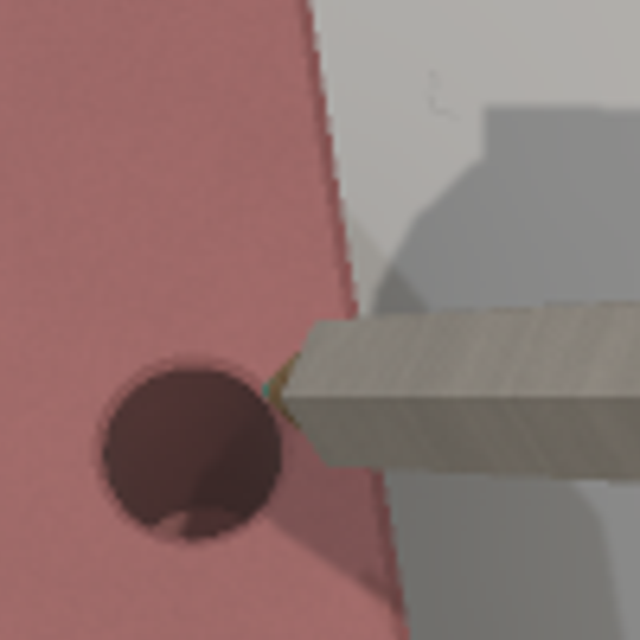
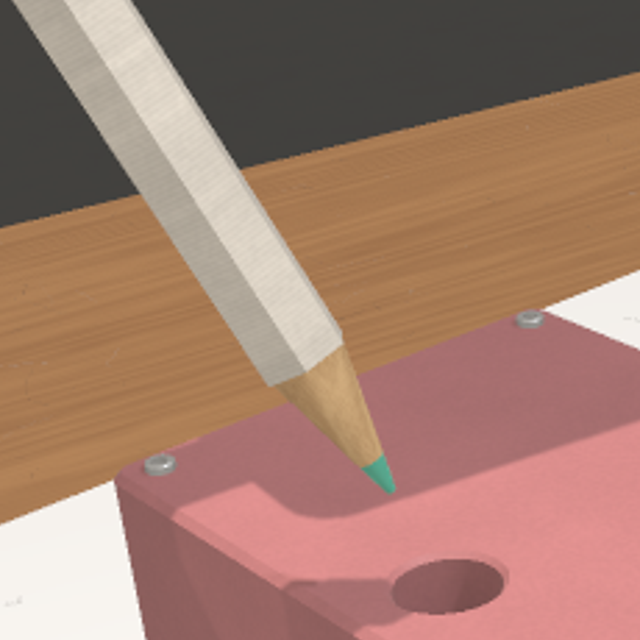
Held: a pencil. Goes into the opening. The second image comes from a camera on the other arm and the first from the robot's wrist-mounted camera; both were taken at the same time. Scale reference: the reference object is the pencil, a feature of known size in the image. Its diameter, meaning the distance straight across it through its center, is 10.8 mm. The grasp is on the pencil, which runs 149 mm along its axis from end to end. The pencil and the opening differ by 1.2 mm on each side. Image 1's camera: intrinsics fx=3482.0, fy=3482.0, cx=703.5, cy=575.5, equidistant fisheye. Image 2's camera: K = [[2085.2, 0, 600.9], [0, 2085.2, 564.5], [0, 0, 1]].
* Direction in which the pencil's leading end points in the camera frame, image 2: [0.48, 0.79, 0.39]
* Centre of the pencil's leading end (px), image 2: [391, 491]
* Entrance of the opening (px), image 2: [447, 581]
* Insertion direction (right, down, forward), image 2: [0.06, 0.86, 0.50]
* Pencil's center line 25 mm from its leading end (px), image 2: [270, 305]
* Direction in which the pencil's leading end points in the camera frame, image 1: [-0.44, -0.05, 0.90]
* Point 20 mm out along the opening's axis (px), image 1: [185, 365]
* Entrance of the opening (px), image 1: [192, 449]
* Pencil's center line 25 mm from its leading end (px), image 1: [397, 390]
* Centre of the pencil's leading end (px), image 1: [268, 390]

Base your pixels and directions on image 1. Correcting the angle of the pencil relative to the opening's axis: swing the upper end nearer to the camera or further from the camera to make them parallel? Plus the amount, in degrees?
Further, 18°
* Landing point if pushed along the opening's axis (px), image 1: [269, 447]

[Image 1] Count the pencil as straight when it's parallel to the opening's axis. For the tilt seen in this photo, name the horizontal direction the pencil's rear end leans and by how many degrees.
Right, 18°

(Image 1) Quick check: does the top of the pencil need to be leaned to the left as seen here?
Yes.
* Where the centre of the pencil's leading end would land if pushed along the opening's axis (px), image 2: [405, 597]

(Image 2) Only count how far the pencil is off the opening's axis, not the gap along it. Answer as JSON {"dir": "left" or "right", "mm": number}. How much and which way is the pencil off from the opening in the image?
{"dir": "left", "mm": 5}

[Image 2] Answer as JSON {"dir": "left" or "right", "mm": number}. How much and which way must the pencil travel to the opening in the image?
{"dir": "right", "mm": 5}
